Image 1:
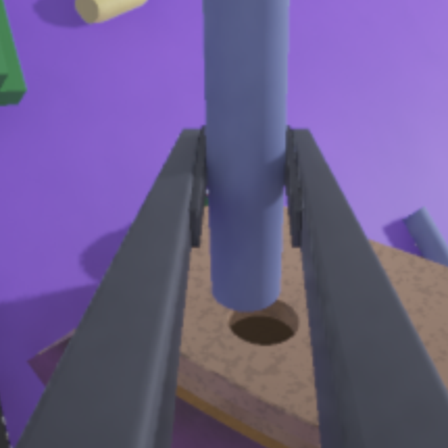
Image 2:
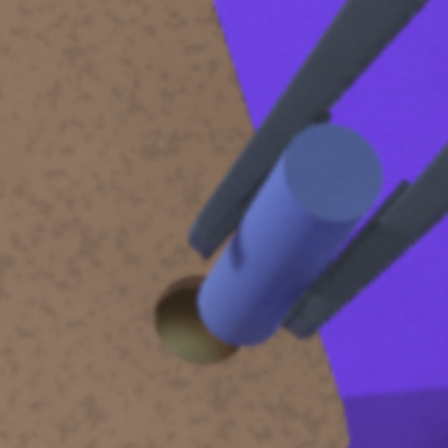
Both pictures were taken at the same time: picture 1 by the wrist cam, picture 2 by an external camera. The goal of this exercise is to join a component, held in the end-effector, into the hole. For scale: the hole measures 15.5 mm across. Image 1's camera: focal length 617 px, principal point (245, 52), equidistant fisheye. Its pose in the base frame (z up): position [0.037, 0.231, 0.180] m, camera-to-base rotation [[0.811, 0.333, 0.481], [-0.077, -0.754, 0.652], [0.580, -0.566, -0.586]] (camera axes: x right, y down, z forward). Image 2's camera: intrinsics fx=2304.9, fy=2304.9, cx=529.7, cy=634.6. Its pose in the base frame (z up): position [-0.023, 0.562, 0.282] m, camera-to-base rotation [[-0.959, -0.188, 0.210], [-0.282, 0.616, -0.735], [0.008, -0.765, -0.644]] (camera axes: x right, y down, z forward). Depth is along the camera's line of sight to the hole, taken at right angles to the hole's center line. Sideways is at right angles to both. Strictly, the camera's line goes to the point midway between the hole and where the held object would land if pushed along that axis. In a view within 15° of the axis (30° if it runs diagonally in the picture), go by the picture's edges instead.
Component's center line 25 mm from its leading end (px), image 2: (275, 255)
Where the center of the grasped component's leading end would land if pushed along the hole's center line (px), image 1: (242, 326)
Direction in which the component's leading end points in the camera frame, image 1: [0.00, 0.94, 0.33]
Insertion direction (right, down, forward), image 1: [-0.06, 0.94, 0.33]
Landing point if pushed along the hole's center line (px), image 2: (231, 327)
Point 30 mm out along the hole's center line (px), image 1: (274, 205)
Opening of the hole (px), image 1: (263, 320)
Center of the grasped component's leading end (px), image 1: (245, 288)
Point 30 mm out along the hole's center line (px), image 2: (229, 255)
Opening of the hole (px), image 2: (201, 319)

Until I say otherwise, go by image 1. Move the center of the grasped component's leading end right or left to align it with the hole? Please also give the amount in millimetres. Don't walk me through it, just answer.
Right, 4.2 mm

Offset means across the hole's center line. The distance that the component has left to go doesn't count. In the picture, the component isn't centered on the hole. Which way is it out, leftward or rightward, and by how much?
Leftward, 4.2 mm

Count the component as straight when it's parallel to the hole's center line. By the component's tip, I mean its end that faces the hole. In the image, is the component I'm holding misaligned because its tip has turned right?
Yes

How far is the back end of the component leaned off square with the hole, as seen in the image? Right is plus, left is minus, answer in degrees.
-3°

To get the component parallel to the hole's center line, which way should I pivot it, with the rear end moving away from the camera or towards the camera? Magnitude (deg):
0°

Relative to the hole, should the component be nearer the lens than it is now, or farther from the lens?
Farther

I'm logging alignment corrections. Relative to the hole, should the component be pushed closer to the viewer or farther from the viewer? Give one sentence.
It should be pushed farther from the viewer.
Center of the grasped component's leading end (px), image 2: (241, 304)
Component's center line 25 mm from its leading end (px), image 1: (245, 183)

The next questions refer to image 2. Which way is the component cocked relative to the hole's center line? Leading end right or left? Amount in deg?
Left, 3°

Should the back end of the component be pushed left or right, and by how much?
Left, 3°

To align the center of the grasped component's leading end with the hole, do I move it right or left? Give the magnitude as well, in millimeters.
Left, 4.8 mm
